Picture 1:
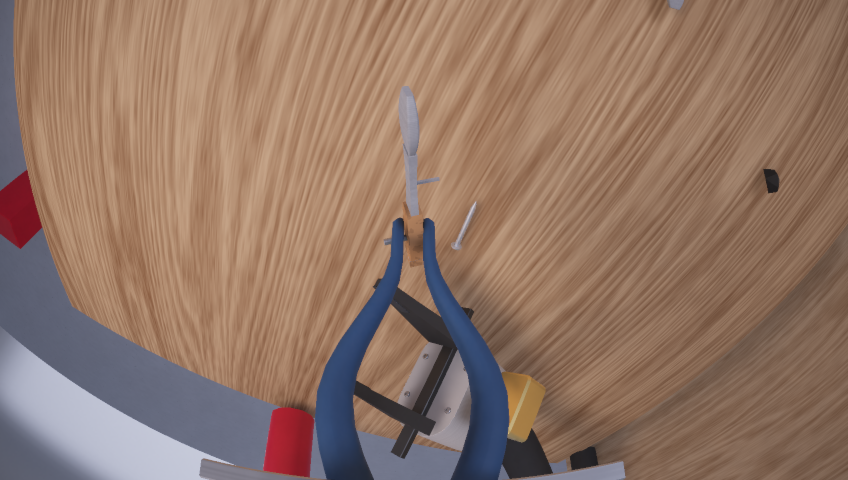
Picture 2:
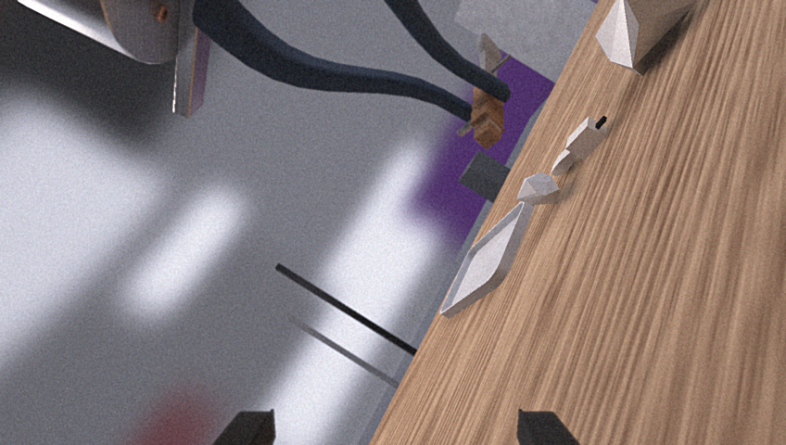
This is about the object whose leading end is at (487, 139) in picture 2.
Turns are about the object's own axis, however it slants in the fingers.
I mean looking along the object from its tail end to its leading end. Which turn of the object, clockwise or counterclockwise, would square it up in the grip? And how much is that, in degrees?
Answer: clockwise, 15 deg
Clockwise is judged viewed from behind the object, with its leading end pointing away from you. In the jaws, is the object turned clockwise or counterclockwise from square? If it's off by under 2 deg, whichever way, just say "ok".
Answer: counterclockwise
